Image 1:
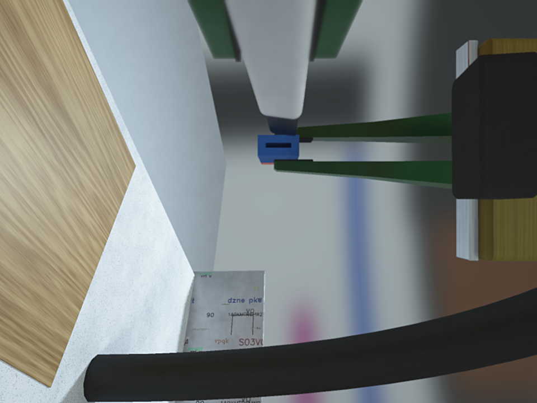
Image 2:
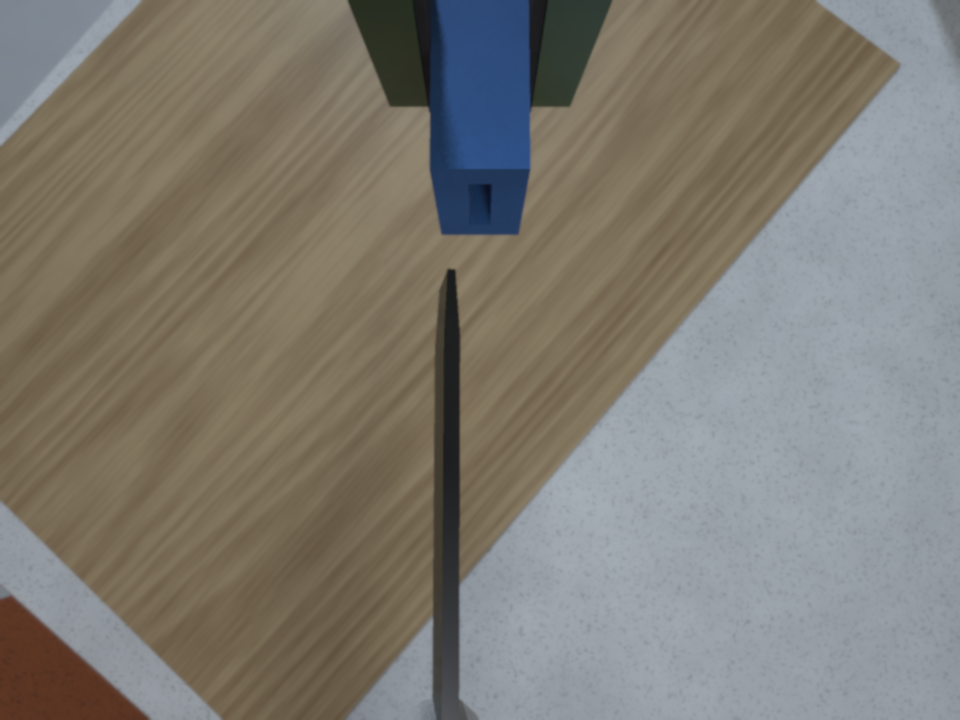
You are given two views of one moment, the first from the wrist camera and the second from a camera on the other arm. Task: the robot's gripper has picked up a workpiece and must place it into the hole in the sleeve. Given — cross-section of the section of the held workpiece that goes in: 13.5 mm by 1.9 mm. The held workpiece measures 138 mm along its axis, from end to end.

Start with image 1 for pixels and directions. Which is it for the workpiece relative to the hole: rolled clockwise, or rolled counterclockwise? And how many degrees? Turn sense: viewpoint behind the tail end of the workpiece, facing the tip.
Clockwise, 8.3°
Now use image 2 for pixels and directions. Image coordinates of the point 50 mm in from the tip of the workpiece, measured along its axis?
[444, 697]
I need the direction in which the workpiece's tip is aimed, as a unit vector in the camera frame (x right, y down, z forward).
[0.00, -0.99, 0.11]
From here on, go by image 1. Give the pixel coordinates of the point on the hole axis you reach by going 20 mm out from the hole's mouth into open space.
[278, 138]
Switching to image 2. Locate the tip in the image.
[446, 280]
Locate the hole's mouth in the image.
[480, 206]
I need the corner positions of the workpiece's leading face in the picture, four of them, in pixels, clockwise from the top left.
[447, 268], [455, 268], [446, 290], [439, 290]
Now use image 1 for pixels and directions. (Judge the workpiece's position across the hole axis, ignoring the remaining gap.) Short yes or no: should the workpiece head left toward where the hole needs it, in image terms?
Yes
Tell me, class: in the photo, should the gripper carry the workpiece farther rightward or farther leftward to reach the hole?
It should carry it farther leftward.
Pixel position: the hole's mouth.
[278, 145]
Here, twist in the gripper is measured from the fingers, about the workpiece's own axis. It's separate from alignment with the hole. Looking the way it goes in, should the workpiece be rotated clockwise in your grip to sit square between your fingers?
No
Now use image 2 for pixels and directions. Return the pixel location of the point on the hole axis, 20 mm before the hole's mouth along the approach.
[480, 355]
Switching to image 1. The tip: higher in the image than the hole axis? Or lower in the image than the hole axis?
Higher
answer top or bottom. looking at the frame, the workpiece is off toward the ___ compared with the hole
top
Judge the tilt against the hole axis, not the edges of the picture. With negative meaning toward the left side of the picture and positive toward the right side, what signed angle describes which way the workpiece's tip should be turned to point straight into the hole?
-1.6°
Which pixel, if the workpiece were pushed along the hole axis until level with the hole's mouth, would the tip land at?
[283, 137]
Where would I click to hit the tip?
[283, 133]
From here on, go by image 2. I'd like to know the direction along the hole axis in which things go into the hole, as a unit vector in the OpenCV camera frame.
[0.00, -0.99, 0.14]
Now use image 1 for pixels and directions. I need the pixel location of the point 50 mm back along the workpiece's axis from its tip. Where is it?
[281, 108]
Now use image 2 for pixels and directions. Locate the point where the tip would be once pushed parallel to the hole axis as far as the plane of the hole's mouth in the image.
[447, 198]
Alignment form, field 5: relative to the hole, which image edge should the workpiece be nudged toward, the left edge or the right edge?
Right edge
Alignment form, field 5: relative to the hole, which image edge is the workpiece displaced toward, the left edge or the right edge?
Left edge
